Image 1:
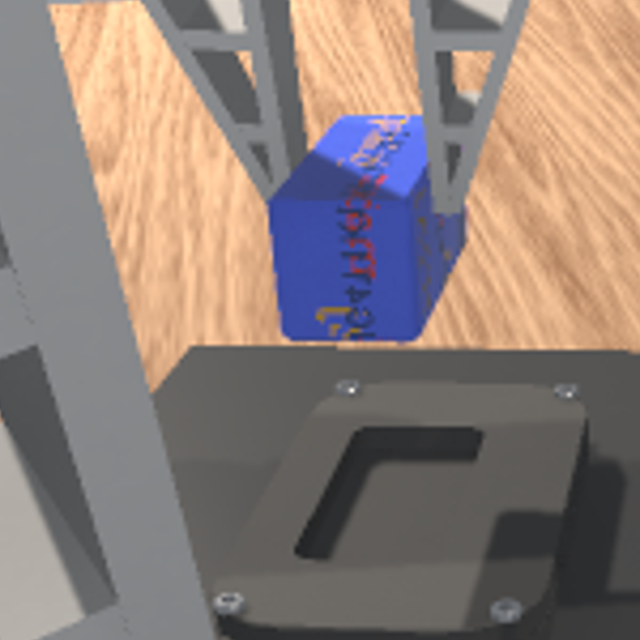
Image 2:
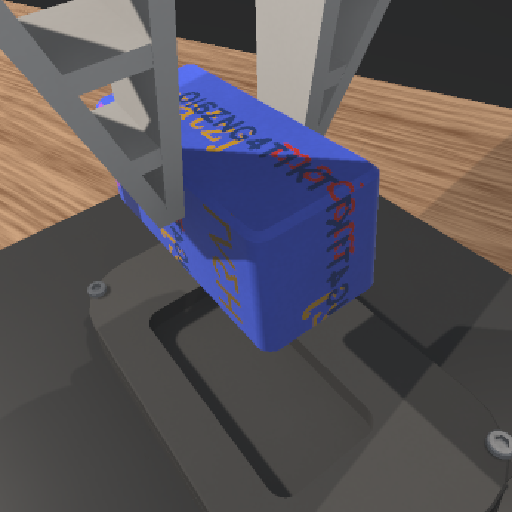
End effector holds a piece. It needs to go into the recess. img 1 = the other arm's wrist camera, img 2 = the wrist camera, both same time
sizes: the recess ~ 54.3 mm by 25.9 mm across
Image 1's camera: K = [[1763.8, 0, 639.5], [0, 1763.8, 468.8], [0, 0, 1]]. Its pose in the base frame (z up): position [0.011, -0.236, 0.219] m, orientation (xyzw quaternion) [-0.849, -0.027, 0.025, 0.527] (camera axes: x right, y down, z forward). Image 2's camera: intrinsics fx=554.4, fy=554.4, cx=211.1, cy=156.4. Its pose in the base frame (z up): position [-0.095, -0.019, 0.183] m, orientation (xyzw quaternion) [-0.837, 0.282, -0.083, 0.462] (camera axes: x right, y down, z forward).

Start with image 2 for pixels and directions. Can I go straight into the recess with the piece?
Yes. It's lined up and straight, so push it straight in.
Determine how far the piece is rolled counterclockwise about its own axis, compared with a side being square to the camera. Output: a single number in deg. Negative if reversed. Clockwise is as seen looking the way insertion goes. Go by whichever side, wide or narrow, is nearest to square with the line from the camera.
30
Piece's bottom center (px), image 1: (381,287)
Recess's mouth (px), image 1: (395,488)
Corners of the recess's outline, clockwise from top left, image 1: (357,425), (487,427), (439,562), (288,559)
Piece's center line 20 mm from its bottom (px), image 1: (371,176)
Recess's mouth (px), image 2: (249,364)
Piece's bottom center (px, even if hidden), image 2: (231,235)
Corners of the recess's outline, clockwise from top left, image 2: (143,318), (227,269), (382,423), (281,507)
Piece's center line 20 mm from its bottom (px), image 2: (218,146)
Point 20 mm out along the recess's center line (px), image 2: (240,305)
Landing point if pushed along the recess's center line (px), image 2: (248,362)
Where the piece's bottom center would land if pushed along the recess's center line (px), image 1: (397,487)
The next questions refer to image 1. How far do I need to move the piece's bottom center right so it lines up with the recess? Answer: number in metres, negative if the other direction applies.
-0.0005
